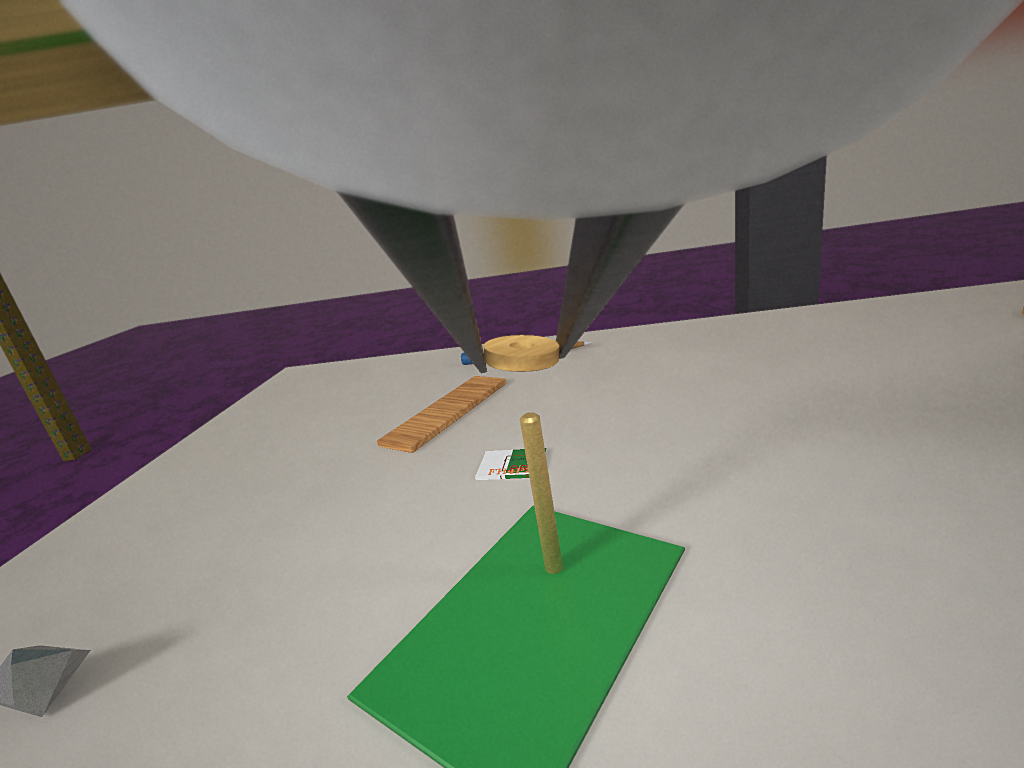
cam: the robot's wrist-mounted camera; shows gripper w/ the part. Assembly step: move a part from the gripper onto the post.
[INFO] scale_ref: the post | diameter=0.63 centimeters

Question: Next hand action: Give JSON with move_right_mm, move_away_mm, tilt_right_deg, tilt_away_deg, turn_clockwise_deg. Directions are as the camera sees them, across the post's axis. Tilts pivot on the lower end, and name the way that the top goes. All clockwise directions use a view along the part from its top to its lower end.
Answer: {"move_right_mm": -0.4, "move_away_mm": 3.5, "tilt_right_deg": -9, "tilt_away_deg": -1, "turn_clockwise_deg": 0}

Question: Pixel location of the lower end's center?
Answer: (521, 360)

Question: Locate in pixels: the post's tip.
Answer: (529, 415)

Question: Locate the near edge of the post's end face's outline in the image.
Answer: (529, 418)

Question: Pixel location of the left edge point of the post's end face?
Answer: (522, 416)

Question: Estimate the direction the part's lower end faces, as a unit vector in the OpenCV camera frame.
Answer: [0.01, 0.94, 0.35]

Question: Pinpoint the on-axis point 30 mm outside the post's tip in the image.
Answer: (514, 321)

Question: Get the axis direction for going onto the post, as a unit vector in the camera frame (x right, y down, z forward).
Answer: [0.16, 0.92, 0.37]

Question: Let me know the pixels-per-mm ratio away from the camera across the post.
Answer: 1.4

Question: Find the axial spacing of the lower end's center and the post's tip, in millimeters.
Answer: 19.4 mm

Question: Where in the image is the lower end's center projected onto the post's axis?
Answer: (519, 356)

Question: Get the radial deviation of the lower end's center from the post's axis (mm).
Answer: 3.5 mm
